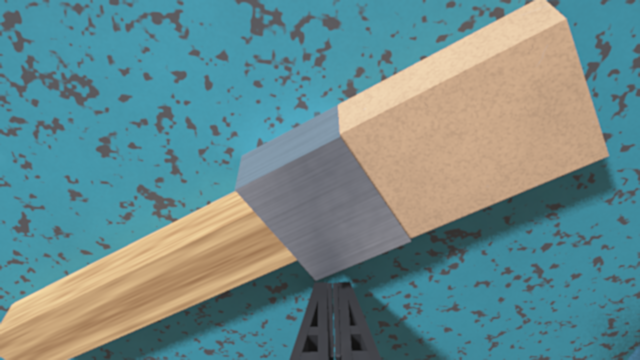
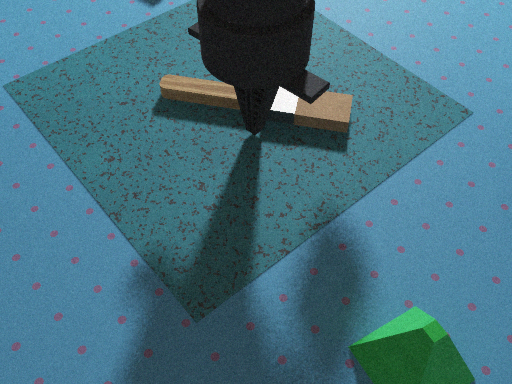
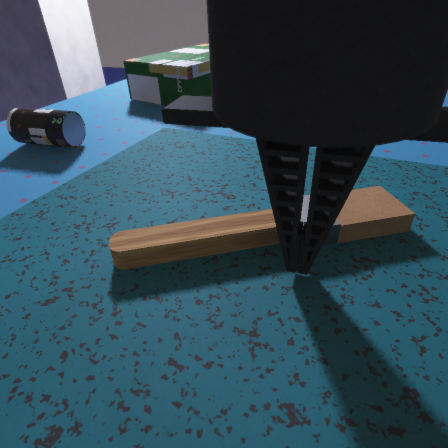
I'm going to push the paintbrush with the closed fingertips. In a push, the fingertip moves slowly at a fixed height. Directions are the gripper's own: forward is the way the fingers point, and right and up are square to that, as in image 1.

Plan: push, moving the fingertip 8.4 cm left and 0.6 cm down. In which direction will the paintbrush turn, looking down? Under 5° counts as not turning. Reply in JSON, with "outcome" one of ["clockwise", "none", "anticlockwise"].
{"outcome": "clockwise"}

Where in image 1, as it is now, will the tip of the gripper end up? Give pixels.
(44, 316)

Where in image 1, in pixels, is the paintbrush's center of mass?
(275, 221)

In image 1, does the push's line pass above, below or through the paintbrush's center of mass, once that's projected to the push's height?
Below it
